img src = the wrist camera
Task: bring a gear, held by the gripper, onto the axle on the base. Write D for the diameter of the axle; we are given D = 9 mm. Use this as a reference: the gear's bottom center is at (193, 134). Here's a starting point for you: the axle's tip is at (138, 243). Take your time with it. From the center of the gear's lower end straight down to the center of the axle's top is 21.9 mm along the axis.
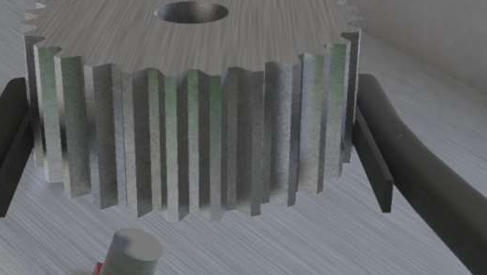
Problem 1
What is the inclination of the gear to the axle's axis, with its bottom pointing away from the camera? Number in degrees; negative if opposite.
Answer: +4

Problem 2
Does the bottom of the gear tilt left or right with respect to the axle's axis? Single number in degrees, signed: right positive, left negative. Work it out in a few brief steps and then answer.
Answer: Bottom at (193, 134)
20 mm back along its center line: (191, 19)
If it were straight, that would be at (234, 25)
The difference has a component of 42.2 px left
At about 6.38 px/mm, that's 42.2 / 6.38 = 6.6 mm
Its rear end leans asin(6.6 / 20) = 19° that way, so its bottom points right
So: +19

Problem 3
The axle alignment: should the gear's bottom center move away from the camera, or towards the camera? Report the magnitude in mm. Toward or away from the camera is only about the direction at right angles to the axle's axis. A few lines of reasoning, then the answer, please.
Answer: Bottom at (193, 134), axle at (138, 243)
Gap along the axis ≈ 21.9 mm
Pushed straight on, it lands at (151, 242)
Its miss has a component of 6.5 px away from the camera
Scale that way ≈ 3.19 px/mm
Offset = 6.5 / 3.19 = 2.0 mm
So: towards, 2.0 mm

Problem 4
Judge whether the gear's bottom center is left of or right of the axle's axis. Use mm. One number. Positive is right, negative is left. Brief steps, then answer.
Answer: Bottom at (193, 134), axle at (138, 243)
Gap along the axis ≈ 21.9 mm
Pushed straight on, it lands at (151, 242)
Its miss has a component of 12.0 px right
Scale that way ≈ 5.78 px/mm
Offset = 12.0 / 5.78 = 2.1 mm
So: +2.1

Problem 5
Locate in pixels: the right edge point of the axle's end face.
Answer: (162, 253)

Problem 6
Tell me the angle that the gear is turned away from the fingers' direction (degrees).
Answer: 90 degrees

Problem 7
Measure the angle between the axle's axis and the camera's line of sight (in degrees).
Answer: 57 degrees

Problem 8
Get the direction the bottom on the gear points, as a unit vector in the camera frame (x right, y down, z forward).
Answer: [0.01, 0.93, 0.36]

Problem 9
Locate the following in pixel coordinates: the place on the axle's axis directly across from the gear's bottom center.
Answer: (179, 134)
